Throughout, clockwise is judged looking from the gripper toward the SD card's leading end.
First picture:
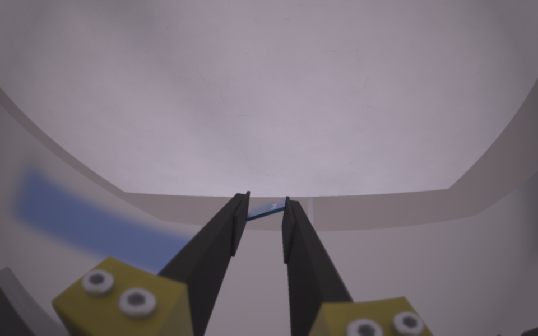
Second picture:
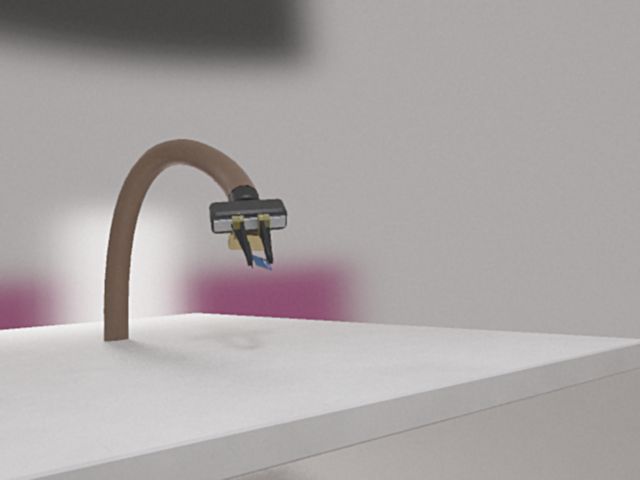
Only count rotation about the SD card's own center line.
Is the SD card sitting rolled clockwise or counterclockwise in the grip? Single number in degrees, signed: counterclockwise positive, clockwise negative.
+26.4
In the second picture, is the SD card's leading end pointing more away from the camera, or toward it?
Toward
